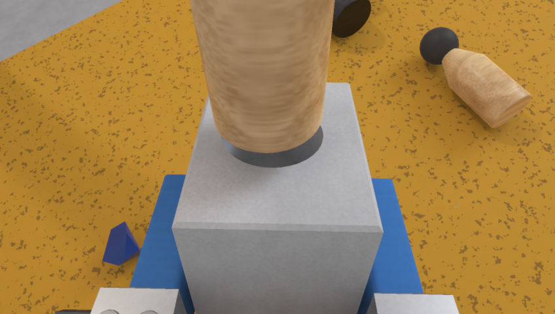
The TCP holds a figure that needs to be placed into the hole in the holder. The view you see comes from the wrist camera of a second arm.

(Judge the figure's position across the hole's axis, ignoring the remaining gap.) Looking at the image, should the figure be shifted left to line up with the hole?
No
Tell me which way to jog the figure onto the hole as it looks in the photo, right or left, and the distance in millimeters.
Right, 1.0 millimeters
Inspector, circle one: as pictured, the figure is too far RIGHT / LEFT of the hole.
Left
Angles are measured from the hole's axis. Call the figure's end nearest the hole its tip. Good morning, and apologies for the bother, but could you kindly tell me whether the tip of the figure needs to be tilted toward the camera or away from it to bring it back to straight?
Toward
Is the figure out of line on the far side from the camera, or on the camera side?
On the camera side, 2.9 mm.
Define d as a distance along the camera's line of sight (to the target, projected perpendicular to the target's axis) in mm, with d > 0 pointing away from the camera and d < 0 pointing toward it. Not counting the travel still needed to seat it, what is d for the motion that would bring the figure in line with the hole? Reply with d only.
2.9
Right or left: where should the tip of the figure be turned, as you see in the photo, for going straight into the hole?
left
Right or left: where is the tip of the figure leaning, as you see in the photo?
right
